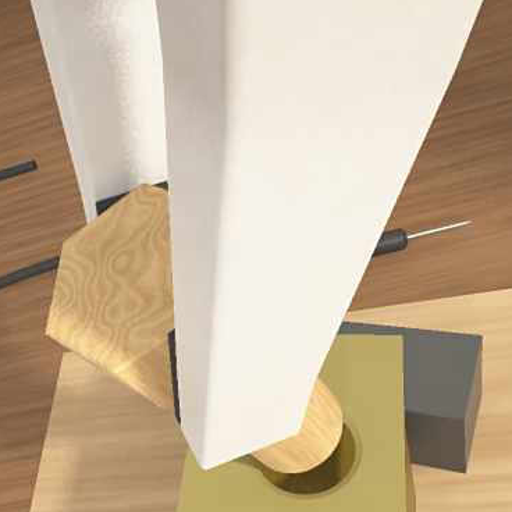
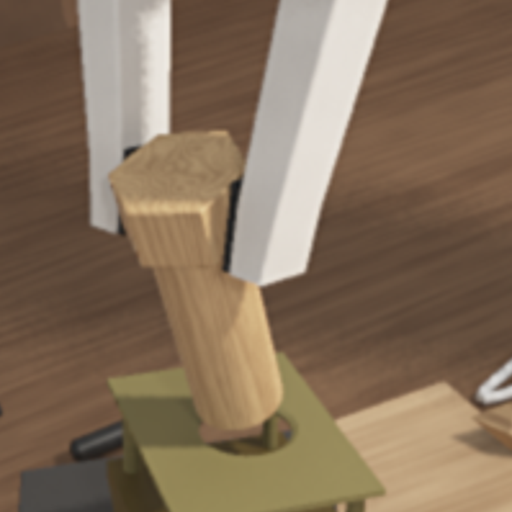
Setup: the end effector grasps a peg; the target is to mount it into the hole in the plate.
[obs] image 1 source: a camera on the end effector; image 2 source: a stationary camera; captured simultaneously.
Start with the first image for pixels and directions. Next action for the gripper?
Swing the peg's tail end 17 deg right and 9 deg away from the camera, pivoting on its tip. Move the peg 1.3 mm right and 1.3 mm towards the camera. Then push it straight in.
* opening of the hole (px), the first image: [303, 446]
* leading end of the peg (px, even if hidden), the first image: [296, 427]
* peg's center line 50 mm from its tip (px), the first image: [209, 346]
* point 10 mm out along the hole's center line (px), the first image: [302, 427]
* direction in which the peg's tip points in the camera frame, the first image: [0.48, 0.38, 0.79]
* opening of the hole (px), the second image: [245, 426]
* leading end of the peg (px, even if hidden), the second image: [239, 401]
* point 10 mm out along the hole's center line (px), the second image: [246, 395]
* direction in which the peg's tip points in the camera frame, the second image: [0.22, 0.75, 0.63]
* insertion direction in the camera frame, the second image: [0.01, 0.91, 0.42]
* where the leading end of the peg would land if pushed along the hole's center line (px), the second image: [239, 425]
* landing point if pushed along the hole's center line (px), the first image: [298, 442]
